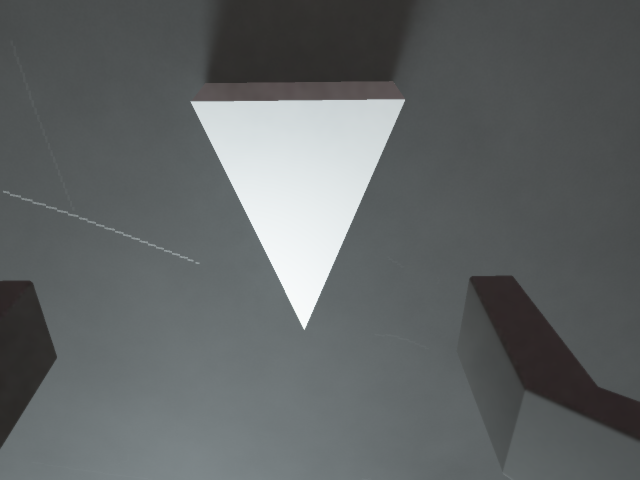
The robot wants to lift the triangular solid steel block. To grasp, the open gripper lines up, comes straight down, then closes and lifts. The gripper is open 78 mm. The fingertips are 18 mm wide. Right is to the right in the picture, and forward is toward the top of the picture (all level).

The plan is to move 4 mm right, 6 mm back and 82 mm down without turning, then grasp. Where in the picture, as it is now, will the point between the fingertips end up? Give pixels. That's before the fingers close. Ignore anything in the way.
(289, 178)

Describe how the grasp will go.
It's held firmly, and lifts cleanly.
